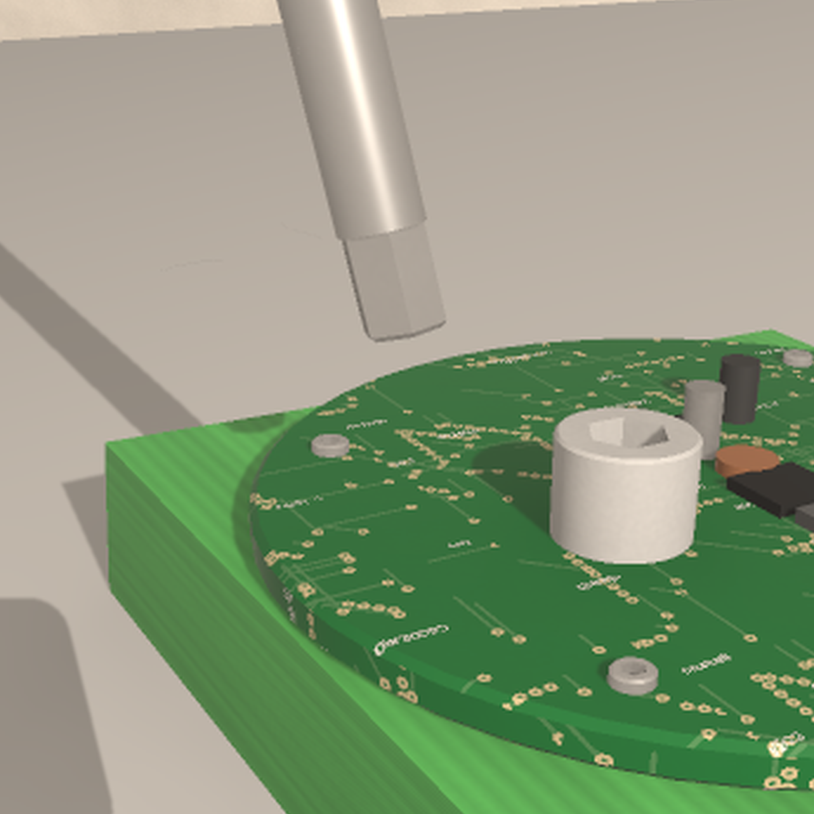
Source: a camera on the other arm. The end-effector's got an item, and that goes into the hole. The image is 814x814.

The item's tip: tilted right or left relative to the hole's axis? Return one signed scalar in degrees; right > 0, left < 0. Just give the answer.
13
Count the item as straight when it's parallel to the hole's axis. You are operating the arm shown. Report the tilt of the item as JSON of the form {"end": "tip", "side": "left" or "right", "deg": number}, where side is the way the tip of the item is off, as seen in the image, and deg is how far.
{"end": "tip", "side": "right", "deg": 13}
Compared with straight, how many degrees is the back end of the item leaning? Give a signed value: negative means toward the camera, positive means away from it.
+6°
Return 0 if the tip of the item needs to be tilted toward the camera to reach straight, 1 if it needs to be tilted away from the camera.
1
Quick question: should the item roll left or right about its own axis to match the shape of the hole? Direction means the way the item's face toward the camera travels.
left
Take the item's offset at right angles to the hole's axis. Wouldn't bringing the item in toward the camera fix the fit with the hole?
No
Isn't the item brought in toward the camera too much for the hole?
Yes
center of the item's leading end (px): (406, 332)
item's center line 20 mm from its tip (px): (355, 118)
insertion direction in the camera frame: [-0.05, 0.88, 0.48]
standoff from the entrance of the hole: 10.8 mm
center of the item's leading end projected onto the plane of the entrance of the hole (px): (407, 435)
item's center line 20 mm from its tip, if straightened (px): (403, 117)
